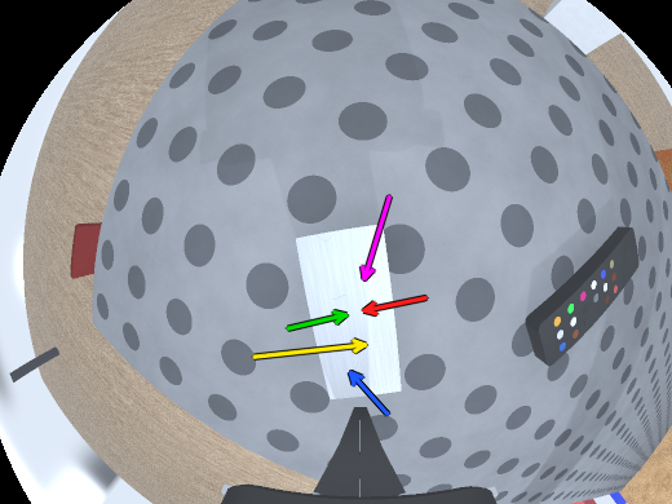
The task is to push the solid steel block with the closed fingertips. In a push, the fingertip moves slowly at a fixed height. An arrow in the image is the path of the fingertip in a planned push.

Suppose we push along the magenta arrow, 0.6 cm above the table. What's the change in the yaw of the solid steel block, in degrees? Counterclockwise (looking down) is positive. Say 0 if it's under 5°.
0
